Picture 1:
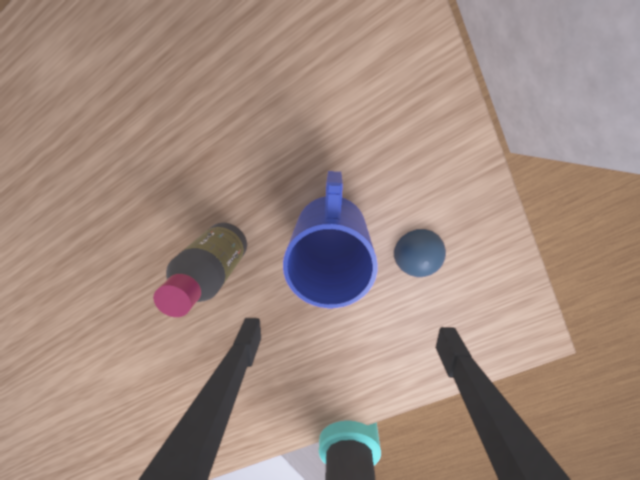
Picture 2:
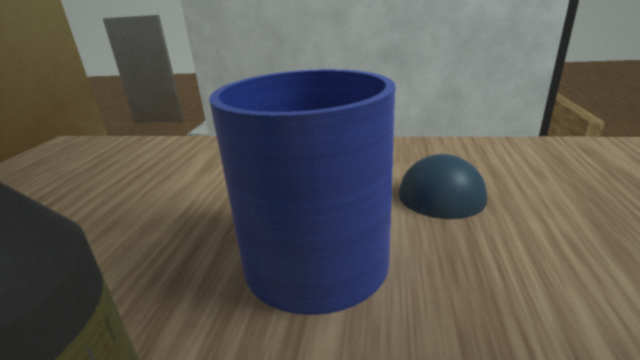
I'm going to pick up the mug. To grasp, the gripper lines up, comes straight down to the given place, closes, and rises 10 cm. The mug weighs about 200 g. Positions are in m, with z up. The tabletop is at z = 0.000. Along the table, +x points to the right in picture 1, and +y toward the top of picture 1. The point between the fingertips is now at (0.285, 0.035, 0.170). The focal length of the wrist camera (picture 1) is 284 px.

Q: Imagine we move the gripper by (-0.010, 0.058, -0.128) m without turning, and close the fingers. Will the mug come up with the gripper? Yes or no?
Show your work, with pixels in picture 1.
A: Open fingertips: (281, 171) and (385, 174)
Their height above the table: 0.042 m
Way in: clear.
The fingers overlap it by 0.033 m from their tips.
Width at the pads: 0.011 m
Once gripped, the pads press on it head-on.
Weight: about 200 g
Center of mass: (331, 237), 0.057 m horizontally from the middle of where it's gripped
The pads can hold that.
Answer: Yes

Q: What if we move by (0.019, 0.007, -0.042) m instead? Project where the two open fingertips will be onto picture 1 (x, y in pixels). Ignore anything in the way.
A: (305, 276) and (447, 281)

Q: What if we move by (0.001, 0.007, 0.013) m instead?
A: (255, 335) and (451, 345)

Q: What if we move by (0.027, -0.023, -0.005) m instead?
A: (316, 357) and (479, 366)

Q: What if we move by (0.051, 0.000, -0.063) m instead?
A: (355, 270) and (482, 276)

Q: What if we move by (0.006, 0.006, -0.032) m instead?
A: (283, 284) and (431, 291)

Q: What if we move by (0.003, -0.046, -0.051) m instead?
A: (287, 332) and (407, 338)

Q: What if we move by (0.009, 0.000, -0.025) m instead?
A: (287, 300) and (438, 307)

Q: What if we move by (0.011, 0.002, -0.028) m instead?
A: (290, 294) and (440, 301)
